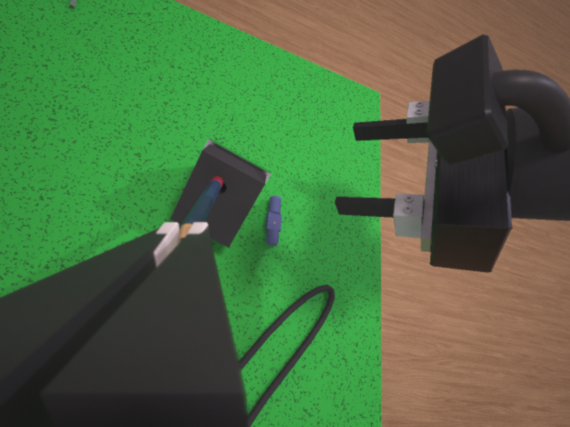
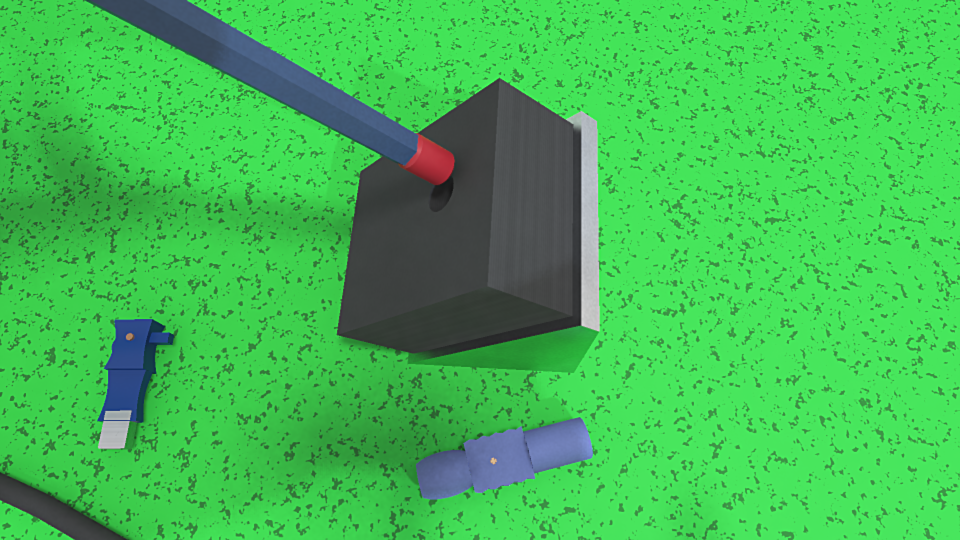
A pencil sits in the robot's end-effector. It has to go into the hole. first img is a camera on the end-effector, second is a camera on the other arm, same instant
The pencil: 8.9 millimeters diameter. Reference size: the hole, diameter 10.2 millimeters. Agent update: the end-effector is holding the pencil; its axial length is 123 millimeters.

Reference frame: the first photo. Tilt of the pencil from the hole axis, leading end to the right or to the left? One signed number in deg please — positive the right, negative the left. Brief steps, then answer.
Leading end at (217, 181)
50 mm back along its center line: (208, 197)
If it were straight, that would be at (202, 204)
The difference has a component of 6.4 px to the right
At about 1.61 px/mm, that's 6.4 / 1.61 = 4.0 mm
Its back end leans asin(4.0 / 50) = 5° that way, so its leading end points to the left
Answer: -5
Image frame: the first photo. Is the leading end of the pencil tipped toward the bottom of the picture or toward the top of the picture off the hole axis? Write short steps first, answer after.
Leading end at (217, 181)
50 mm back along its center line: (208, 197)
If it were straight, that would be at (202, 204)
The difference has a component of 6.8 px toward the top of the picture
At about 1.52 px/mm, that's 6.8 / 1.52 = 4.5 mm
Its back end leans asin(4.5 / 50) = 5° that way, so its leading end points toward the bottom of the picture
Answer: down
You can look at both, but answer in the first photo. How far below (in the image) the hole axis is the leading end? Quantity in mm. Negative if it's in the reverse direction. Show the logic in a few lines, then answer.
Leading end at (217, 181), hole at (220, 187)
Gap along the axis ≈ 2.7 mm
Pushed straight in, it lands at (217, 180)
Its miss has a component of 6.9 px toward the top of the picture
Scale that way ≈ 1.23 px/mm
Offset = 6.9 / 1.23 = 5.6 mm
Answer: -5.6
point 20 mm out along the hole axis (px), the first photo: (215, 196)
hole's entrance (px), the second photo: (440, 192)
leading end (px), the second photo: (444, 169)
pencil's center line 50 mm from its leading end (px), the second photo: (257, 66)
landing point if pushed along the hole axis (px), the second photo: (452, 173)
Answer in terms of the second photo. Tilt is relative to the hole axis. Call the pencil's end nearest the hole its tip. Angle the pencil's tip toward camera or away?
toward
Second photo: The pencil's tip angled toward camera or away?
away
